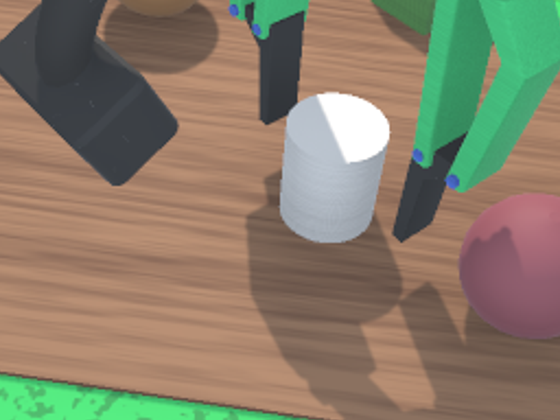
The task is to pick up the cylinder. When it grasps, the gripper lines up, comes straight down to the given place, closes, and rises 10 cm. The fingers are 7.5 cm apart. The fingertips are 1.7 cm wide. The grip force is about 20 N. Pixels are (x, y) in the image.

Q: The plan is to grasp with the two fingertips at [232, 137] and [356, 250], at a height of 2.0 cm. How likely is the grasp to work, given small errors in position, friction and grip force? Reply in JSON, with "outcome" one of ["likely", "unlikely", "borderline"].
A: {"outcome": "borderline"}
